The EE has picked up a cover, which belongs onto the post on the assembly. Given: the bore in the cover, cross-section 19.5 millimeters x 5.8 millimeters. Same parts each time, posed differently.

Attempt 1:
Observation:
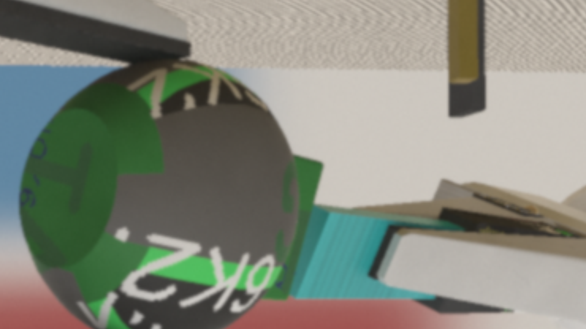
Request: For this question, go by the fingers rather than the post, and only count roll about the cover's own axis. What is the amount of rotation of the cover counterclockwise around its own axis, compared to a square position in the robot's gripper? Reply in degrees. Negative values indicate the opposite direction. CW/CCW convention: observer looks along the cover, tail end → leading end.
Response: -11

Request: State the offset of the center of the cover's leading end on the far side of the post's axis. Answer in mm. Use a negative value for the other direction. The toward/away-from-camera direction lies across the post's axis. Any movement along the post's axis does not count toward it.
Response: -2
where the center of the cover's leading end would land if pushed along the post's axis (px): (313, 228)
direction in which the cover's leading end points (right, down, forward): [0.72, 0.06, 0.69]
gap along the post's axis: 12 mm

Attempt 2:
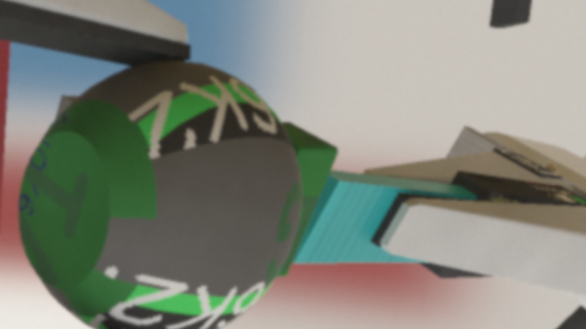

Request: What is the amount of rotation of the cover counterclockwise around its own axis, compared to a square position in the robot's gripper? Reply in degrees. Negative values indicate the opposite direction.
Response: -26

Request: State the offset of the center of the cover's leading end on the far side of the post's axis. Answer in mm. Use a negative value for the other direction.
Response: -2
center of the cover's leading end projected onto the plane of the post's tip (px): (318, 202)
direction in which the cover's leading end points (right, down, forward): [0.76, -0.08, 0.65]
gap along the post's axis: 11 mm

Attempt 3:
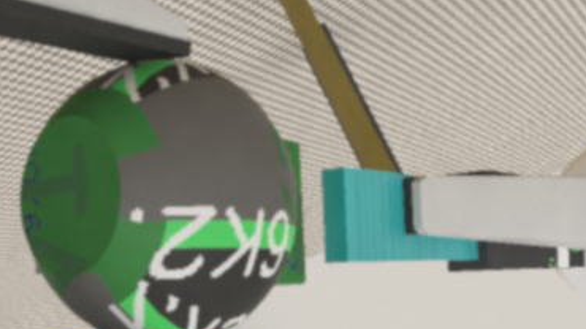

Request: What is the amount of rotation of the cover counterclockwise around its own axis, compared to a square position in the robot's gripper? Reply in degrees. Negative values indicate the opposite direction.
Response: 7

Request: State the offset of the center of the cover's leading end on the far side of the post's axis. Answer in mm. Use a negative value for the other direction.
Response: 4
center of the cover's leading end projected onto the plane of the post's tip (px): (316, 217)
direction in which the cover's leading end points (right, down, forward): [0.70, 0.01, 0.71]
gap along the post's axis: 15 mm

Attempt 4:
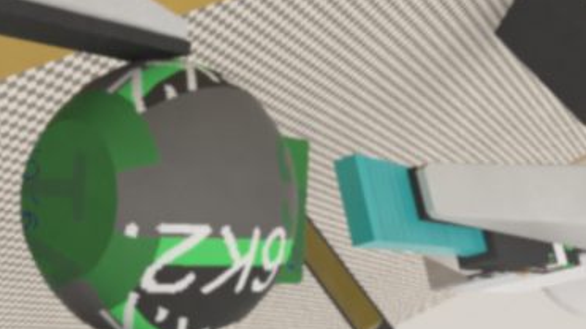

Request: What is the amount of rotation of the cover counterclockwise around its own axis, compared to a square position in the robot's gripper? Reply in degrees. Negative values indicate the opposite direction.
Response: 0

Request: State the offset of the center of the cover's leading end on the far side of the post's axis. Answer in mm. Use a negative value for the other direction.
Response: 3
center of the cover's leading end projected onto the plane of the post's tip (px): (338, 218)
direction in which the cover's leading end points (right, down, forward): [0.72, -0.02, 0.70]
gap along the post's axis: 24 mm

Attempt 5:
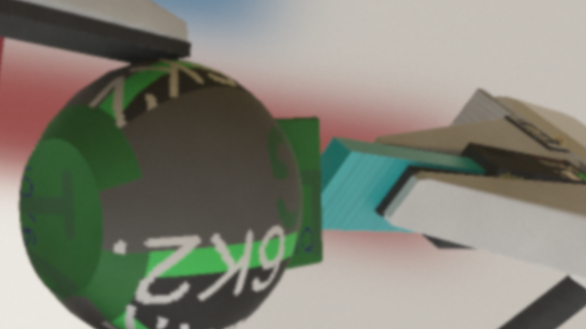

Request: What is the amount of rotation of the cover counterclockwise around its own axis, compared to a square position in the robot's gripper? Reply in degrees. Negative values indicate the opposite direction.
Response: 0

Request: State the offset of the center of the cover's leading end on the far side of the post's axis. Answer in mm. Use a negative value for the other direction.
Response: -2
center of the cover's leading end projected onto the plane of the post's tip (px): (321, 192)
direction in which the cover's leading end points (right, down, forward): [0.78, -0.13, 0.61]
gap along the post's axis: 9 mm

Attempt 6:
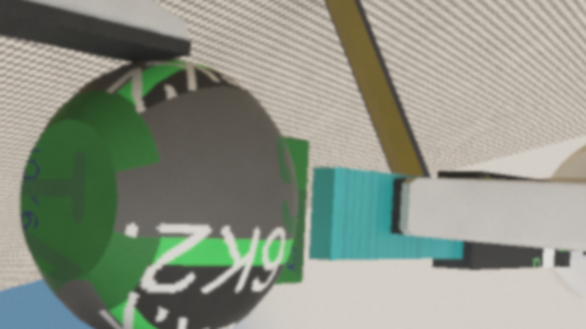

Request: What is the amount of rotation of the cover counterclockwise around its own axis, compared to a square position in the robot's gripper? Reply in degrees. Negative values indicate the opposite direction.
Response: 0

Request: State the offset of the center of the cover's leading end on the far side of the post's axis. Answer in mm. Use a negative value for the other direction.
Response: 0
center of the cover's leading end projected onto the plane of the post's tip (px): (321, 213)
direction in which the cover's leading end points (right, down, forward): [0.72, -0.02, 0.70]
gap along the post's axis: 16 mm

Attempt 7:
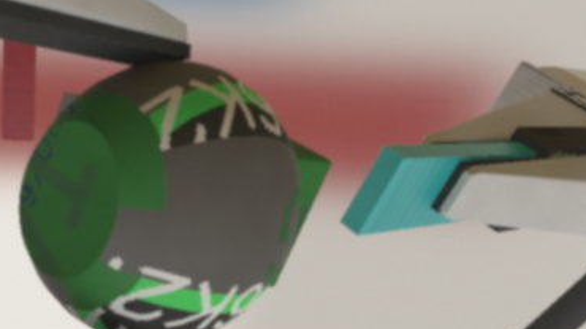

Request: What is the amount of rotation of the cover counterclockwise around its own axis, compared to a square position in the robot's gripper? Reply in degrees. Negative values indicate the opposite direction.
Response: -26

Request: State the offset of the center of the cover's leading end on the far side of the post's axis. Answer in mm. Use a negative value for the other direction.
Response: 5
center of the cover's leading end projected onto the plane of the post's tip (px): (351, 204)
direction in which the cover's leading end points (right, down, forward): [0.72, -0.02, 0.70]
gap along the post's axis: 25 mm

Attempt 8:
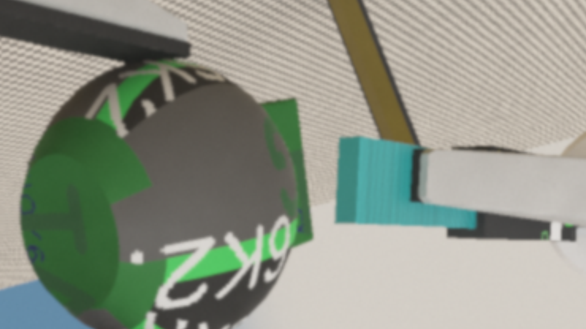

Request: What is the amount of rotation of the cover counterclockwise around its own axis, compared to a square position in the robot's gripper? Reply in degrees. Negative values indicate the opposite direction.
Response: 3

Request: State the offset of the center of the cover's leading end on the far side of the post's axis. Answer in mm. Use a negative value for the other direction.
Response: -4
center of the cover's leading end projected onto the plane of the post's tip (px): (363, 180)
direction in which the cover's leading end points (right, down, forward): [0.71, -0.24, 0.66]
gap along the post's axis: 32 mm
